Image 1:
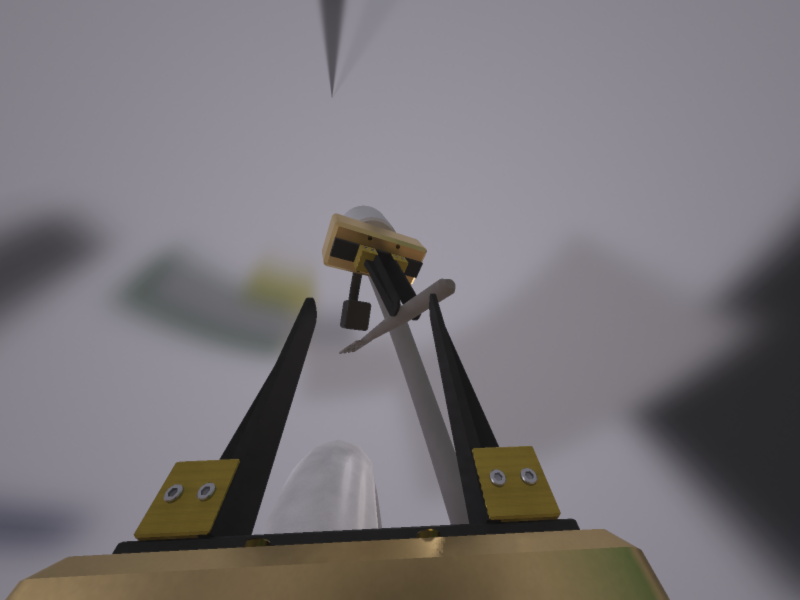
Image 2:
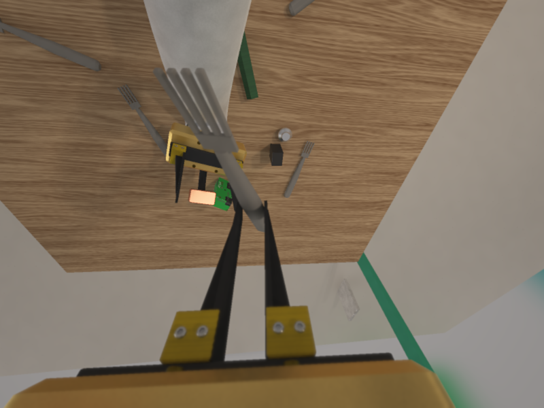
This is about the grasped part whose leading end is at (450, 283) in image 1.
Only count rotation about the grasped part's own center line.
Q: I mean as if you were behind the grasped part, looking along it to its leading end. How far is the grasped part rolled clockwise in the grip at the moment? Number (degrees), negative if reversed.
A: 17
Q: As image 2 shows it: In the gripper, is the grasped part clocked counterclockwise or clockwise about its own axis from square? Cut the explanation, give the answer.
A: Clockwise
